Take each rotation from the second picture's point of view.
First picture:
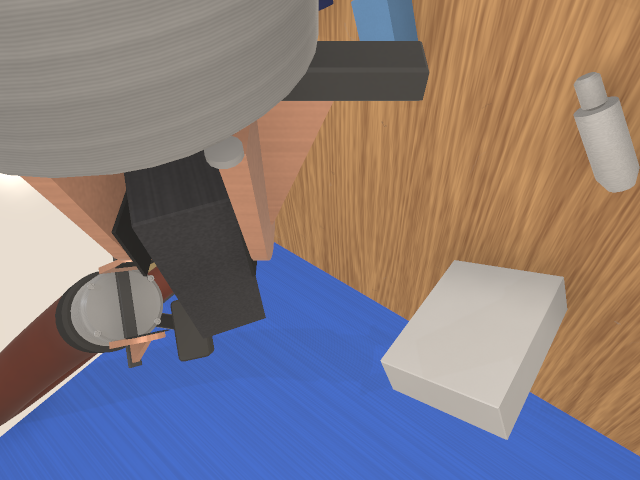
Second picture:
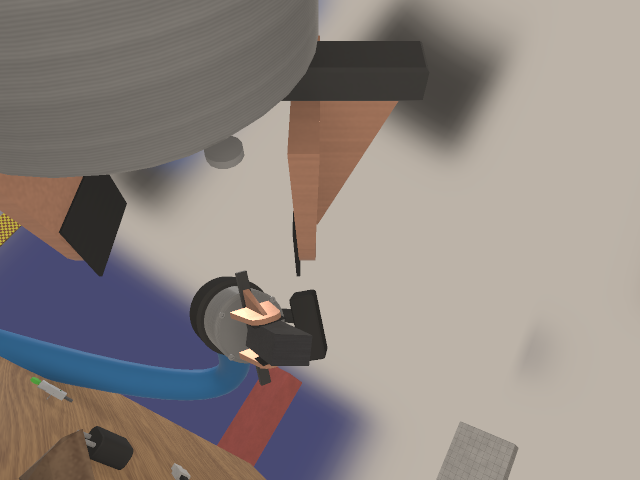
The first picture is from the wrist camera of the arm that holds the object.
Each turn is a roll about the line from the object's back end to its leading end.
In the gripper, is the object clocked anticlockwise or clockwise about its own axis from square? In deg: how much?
clockwise, 20°
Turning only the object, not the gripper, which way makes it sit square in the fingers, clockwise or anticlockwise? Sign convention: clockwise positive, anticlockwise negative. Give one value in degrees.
-20
